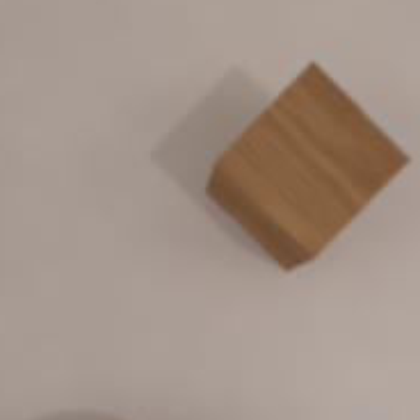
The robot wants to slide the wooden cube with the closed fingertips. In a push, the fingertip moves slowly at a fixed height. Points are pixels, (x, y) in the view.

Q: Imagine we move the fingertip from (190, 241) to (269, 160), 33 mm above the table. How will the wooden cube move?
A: It slides, and turns clockwise by about 25° (seen from above).
